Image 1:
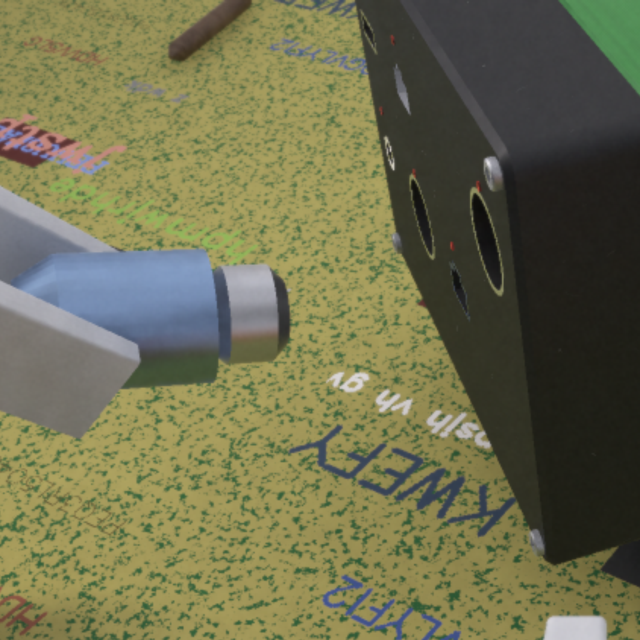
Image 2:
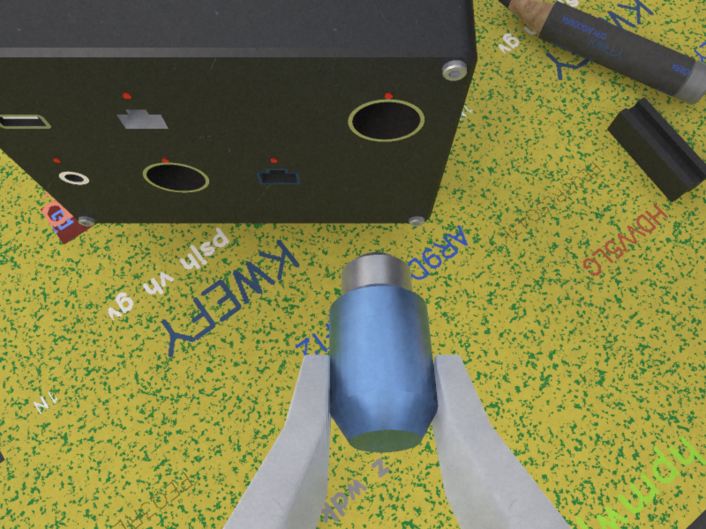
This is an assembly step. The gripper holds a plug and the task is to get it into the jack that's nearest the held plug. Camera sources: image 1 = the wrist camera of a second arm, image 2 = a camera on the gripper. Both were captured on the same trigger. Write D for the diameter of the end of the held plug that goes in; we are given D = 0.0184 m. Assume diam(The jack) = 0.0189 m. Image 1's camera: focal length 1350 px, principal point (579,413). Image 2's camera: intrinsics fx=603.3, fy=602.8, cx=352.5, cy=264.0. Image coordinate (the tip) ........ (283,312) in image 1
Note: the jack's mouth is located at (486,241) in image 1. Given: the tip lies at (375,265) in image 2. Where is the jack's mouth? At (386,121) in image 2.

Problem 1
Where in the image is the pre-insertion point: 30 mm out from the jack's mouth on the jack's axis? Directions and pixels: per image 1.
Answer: (333,280)
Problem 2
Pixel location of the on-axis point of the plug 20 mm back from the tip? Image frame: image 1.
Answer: (174,317)
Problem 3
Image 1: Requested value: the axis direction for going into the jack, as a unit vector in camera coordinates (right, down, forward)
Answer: [0.94, -0.26, 0.22]
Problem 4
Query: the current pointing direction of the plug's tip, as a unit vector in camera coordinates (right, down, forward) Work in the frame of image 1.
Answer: [0.92, -0.08, 0.39]
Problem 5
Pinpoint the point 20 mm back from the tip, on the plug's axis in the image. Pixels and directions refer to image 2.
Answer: (379,333)
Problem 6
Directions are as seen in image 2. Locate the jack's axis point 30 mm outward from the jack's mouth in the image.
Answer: (388,220)
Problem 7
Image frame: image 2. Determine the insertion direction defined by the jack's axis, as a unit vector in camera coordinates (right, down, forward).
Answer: [0.00, -0.94, 0.33]
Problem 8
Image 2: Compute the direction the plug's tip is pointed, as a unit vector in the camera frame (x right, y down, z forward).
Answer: [-0.03, -0.83, 0.56]
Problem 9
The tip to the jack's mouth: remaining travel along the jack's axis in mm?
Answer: 40.2 mm
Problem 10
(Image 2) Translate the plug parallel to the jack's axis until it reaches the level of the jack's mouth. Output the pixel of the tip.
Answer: (373,134)
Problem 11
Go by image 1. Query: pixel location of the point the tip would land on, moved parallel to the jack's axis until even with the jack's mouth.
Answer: (485,261)
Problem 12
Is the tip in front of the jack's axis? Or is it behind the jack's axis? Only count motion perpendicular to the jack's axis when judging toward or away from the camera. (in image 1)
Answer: behind
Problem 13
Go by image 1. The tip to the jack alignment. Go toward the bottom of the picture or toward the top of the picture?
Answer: up
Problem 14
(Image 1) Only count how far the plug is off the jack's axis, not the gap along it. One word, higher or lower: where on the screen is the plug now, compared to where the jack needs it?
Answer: lower
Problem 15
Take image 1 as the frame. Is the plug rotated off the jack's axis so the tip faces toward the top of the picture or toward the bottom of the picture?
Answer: down
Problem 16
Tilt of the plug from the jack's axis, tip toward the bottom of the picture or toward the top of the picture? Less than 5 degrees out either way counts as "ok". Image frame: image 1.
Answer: down
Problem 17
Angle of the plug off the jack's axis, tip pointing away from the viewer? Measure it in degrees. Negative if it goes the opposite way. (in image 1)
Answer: 9.7
